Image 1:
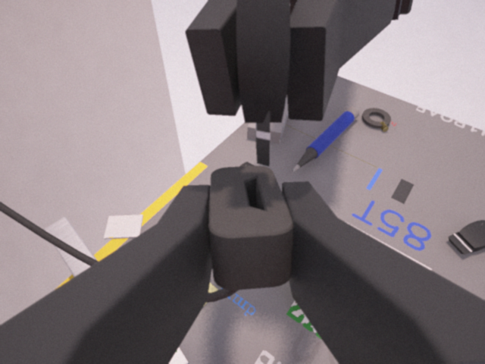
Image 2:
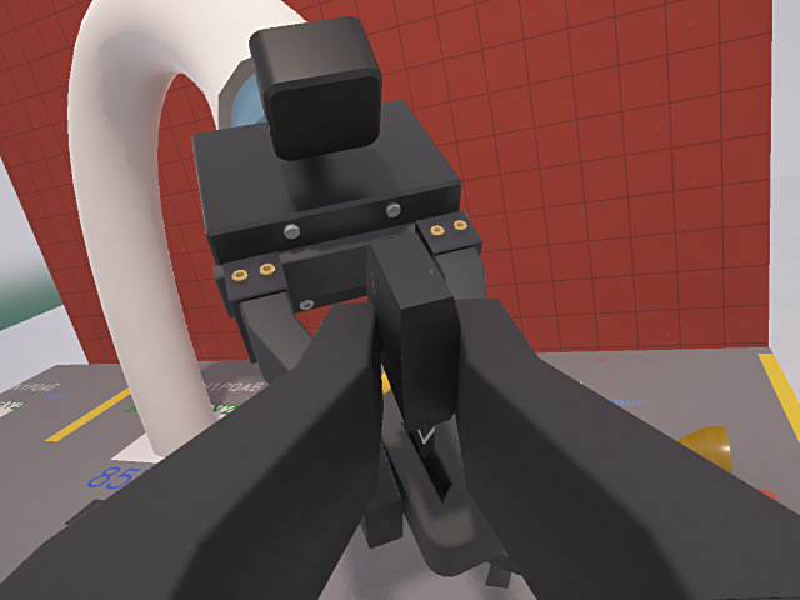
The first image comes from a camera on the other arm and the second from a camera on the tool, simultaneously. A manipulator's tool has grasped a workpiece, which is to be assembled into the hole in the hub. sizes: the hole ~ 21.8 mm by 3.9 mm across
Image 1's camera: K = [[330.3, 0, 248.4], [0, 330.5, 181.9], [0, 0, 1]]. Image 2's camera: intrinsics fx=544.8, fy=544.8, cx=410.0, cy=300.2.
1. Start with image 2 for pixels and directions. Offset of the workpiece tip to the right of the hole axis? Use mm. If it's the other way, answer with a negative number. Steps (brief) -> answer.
Tip at (415, 422), hole at (429, 457)
Gap along the axis ≈ 12.5 mm
Pushed straight in, it lands at (416, 453)
Its miss has a component of 12.1 px to the left
Scale that way ≈ 4.28 px/mm
Offset = 12.1 / 4.28 = 2.8 mm
So: -2.8
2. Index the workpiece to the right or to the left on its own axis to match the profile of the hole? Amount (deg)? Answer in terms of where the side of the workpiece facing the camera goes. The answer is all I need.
Right, 5°
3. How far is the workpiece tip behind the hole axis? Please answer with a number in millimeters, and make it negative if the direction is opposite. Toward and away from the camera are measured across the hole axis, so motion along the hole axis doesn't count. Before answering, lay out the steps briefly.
Image 2: tip at (415, 422), hole at (429, 457)
Image 1: tip at (261, 153), hole at (253, 192)
Let g be the gap along the axis, d the offset away from image 2's camera, and s the offset to the right in image 2
s ≈ -2.8 mm
In image 2 it looks 7.4 mm out along the axis: 0.52 g + 0.86 d + 0.02 s = 7.4
In image 1 it looks 10.4 mm out along the axis: 0.9 g - 0.42 d + 0.13 s = 10.4
Solving: g = 12.5 mm, d = 1.1 mm
So: 1.1
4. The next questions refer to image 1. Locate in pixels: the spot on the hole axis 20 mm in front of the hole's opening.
(252, 124)
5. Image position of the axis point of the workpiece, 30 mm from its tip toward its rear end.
(261, 30)
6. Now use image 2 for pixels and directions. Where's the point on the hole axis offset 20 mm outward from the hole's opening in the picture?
(428, 405)
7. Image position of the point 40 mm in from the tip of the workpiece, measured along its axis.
(410, 284)
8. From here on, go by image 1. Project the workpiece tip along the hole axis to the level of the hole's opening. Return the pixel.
(261, 194)
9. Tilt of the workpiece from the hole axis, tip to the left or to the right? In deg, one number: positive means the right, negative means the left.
0
